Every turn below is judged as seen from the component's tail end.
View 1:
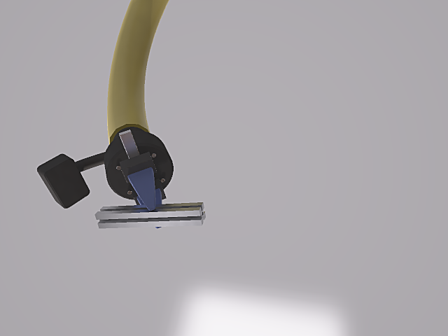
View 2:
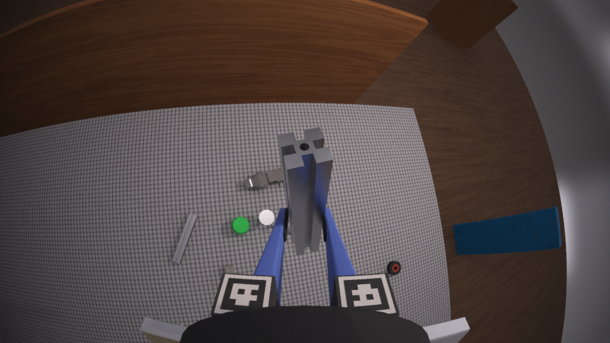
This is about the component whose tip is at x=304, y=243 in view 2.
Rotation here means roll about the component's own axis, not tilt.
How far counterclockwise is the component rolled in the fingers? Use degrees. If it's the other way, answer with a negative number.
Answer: 15
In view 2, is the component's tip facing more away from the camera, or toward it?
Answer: away
